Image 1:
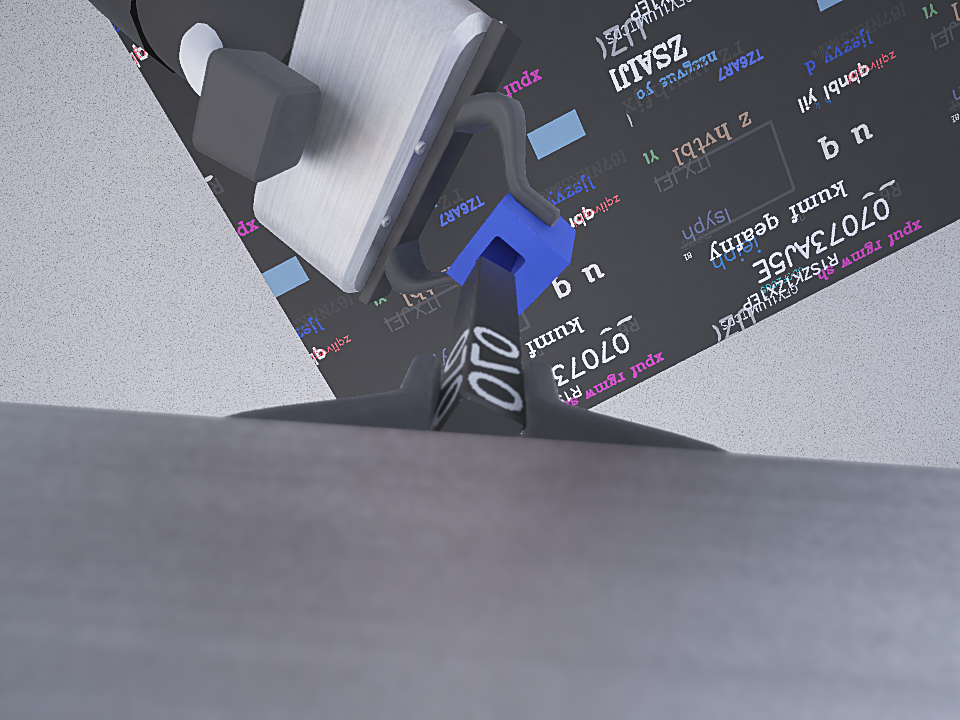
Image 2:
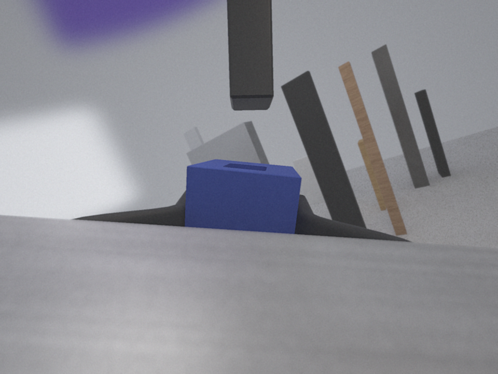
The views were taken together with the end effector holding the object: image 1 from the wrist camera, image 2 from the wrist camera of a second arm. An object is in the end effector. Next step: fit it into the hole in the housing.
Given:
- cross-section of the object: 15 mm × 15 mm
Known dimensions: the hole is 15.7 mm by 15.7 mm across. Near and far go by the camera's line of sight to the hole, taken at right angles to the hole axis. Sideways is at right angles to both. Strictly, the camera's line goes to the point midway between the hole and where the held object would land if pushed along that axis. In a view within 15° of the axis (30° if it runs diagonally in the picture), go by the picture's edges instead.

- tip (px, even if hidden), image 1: [488, 282]
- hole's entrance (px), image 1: [500, 261]
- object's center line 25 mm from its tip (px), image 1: [486, 310]
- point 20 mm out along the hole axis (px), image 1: [489, 279]
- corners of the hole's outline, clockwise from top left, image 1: [496, 234], [527, 260], [502, 287], [473, 263]
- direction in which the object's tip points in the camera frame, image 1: [0.04, -0.52, 0.86]
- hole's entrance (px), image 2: [246, 166]
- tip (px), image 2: [251, 104]
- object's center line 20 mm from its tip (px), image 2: [249, 48]
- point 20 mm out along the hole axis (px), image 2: [250, 112]
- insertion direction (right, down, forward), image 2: [-0.09, 0.98, 0.19]
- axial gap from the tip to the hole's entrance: 22.9 mm
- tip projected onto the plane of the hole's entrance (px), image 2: [246, 166]
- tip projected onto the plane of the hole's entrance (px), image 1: [500, 261]
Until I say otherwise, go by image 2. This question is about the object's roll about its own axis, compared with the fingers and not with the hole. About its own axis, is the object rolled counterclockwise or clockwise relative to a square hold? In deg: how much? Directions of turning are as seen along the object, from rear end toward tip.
27° clockwise
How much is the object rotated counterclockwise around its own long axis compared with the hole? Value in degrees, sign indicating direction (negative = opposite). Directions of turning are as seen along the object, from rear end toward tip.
8
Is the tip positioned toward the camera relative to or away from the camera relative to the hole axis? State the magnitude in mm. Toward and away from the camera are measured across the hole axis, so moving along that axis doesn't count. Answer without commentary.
0.0 mm
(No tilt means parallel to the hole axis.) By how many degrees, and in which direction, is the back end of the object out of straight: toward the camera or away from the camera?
9°, away from the camera
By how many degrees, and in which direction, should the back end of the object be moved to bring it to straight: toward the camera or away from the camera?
9°, toward the camera
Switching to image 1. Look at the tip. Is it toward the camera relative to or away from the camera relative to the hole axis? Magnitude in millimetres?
0.1 mm toward
